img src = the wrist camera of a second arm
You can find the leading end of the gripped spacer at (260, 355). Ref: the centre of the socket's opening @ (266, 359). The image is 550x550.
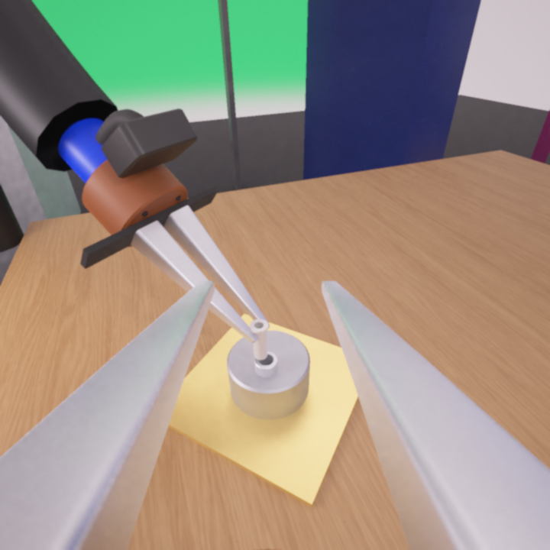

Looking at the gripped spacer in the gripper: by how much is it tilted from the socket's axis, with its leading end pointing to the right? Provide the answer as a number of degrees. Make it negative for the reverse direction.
0
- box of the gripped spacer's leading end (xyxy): [254, 350, 267, 359]
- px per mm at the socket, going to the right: 1.2
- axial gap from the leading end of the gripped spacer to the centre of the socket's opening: 2.5 mm
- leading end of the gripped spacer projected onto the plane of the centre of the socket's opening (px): (260, 357)
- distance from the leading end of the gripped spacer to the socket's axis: 5.2 mm
